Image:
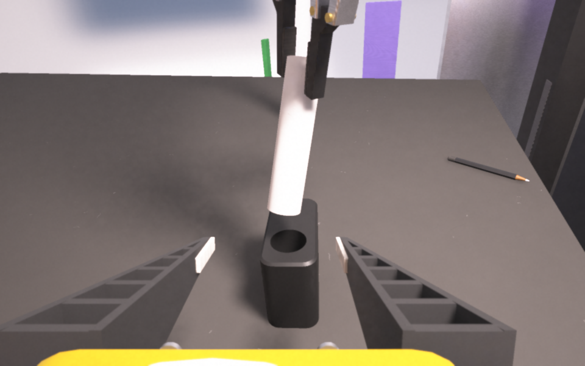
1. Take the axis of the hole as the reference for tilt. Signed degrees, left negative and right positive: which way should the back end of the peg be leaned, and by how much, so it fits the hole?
-12°

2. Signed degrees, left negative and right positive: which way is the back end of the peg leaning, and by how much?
+12°

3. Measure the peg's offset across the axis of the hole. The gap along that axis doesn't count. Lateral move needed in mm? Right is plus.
2 mm

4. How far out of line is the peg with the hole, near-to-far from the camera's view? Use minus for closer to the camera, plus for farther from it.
+4 mm

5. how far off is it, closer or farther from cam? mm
farther, 4 mm

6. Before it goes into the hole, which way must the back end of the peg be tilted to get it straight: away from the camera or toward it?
The back end must be tilted 15° toward the camera.

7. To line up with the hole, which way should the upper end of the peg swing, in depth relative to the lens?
Toward the lens

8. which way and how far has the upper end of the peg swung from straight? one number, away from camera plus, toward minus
+15°
